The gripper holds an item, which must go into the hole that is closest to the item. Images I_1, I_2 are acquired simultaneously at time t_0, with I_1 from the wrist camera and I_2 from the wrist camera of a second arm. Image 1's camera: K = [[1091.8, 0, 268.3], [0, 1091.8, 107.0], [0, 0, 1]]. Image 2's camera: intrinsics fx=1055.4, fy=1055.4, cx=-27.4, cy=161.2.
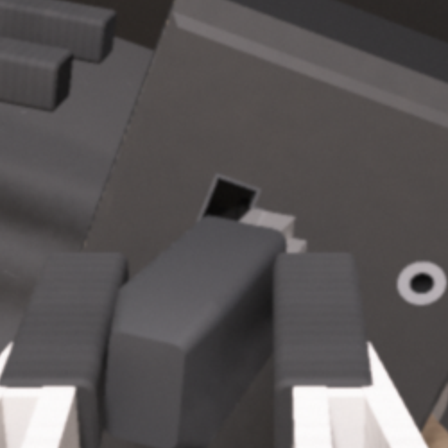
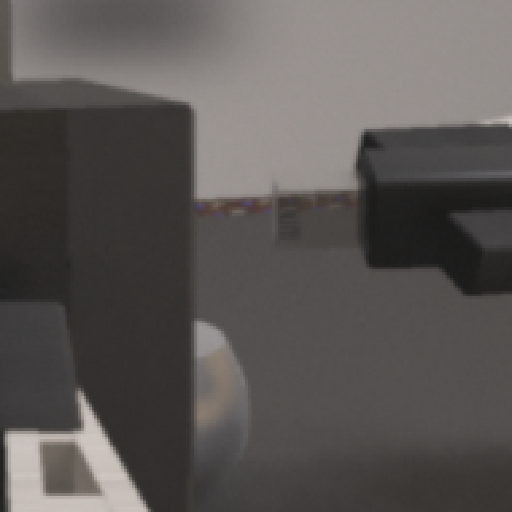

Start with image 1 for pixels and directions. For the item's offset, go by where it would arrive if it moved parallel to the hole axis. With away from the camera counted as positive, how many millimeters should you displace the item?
5.9 mm
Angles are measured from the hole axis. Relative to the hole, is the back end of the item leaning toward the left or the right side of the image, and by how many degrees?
Toward the left side, 17 degrees
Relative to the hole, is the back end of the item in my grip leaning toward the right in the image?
No
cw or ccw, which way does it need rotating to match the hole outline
cw
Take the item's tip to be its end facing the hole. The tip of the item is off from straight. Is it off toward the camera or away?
away
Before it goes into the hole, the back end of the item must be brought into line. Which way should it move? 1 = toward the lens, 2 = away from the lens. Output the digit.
2
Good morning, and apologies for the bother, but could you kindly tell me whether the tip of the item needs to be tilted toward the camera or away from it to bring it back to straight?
Toward
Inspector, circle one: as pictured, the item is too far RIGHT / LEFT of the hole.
Right
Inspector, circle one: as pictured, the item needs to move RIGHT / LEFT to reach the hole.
Left
